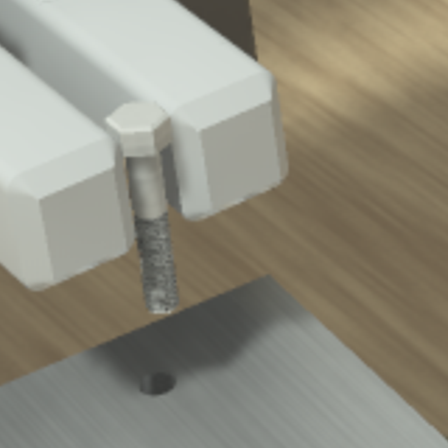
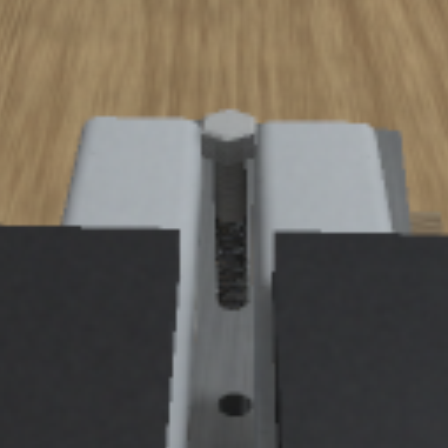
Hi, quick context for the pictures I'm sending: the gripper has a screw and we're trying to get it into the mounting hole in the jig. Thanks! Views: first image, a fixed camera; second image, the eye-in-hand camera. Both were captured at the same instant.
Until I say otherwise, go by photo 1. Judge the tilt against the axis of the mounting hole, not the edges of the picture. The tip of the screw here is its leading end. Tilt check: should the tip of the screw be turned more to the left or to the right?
right
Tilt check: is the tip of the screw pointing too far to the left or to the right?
left
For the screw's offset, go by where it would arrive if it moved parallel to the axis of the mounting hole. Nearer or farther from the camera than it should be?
nearer
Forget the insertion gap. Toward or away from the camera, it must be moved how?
Away from the camera
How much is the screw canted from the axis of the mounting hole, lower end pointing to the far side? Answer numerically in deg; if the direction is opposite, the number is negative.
-2
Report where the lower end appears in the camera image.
(162, 304)
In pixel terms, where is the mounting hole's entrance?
(157, 384)
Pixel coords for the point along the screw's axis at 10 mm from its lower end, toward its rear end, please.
(149, 208)
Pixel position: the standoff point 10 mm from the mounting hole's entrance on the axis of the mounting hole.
(141, 293)
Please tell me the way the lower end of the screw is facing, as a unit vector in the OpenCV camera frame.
[-0.01, 0.84, 0.54]
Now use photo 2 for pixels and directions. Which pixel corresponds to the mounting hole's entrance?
(234, 404)
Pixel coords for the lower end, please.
(232, 301)
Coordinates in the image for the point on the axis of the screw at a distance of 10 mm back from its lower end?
(230, 212)
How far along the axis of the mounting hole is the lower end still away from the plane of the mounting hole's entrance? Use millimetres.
10.1 mm
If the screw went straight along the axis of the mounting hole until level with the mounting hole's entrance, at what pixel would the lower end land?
(230, 385)
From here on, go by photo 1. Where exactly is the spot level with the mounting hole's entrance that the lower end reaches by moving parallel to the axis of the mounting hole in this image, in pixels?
(177, 396)
